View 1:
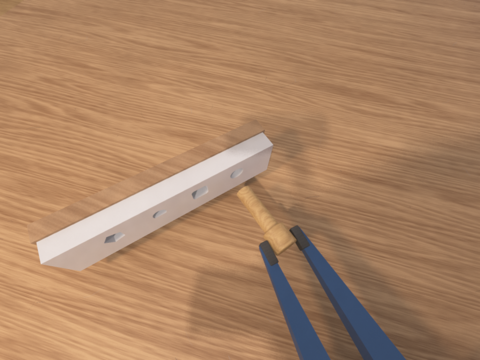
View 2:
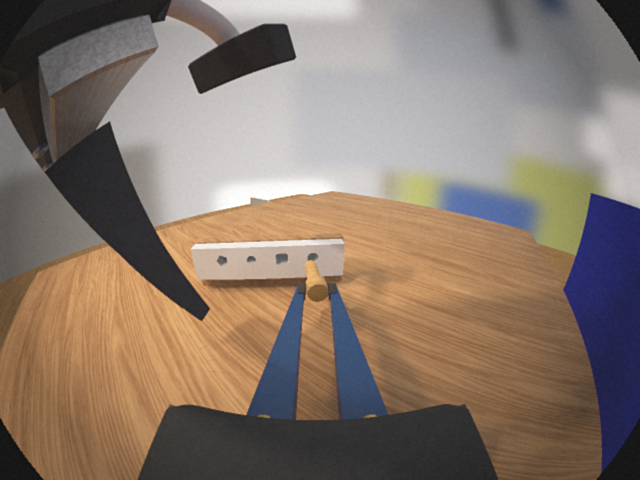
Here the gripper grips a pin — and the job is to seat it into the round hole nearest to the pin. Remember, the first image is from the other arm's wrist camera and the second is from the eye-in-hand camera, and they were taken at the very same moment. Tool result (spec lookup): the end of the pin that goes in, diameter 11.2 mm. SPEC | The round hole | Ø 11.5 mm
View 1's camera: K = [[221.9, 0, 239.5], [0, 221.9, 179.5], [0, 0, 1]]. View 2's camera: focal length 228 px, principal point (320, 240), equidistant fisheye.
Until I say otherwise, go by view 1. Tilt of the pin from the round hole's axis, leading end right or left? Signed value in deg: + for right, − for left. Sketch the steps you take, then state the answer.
Leading end at (243, 191)
30 mm back along its center line: (268, 223)
If it were straight, that would be at (266, 225)
The difference has a component of 2.0 px right
At about 1.47 px/mm, that's 2.0 / 1.47 = 1.4 mm
Its back end leans asin(1.4 / 30) = 3° that way, so its leading end points left
=> -3
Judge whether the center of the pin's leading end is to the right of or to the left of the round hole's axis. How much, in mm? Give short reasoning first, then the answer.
Leading end at (243, 191), round hole at (236, 173)
Gap along the axis ≈ 14.6 mm
Pushed straight in, it lands at (232, 176)
Its miss has a component of 4.8 px left
Scale that way ≈ 1.31 px/mm
Offset = 4.8 / 1.31 = 3.7 mm
=> 3.7 mm left
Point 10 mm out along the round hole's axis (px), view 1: (243, 183)
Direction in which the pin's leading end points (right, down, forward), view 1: [-0.56, -0.72, 0.42]
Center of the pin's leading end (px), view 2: (310, 265)
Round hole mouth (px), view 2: (312, 258)
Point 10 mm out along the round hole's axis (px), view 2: (313, 262)
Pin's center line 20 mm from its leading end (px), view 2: (313, 275)
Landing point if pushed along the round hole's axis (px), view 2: (309, 259)
